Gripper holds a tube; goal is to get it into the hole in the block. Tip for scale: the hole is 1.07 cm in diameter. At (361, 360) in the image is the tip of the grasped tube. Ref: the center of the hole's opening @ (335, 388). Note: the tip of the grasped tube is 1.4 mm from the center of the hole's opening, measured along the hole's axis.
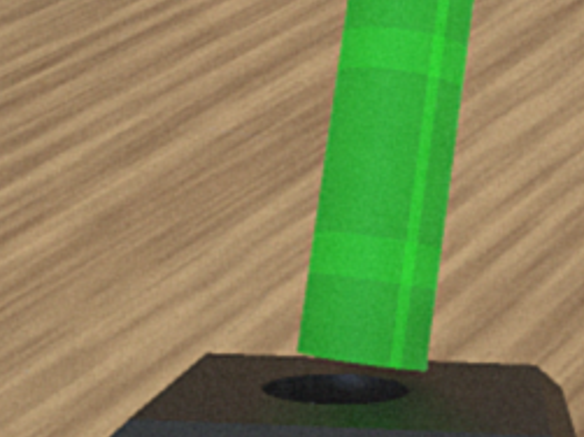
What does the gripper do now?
Tilt the tube's back end 6.8° left and 8.3° closer to the camera, pivoting on its tip. Move the tube 1.8 mm left and 3.4 mm closer to the camera. Then guide it straight in.

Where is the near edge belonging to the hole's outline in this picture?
(334, 404)

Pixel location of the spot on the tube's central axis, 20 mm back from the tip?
(397, 98)

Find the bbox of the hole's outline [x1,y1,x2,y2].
[261, 373, 409, 404]

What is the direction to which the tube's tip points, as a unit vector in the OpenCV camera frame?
[-0.14, 0.98, -0.15]

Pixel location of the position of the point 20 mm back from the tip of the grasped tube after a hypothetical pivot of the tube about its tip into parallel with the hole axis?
(367, 92)

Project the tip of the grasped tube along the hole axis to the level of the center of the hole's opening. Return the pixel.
(360, 379)
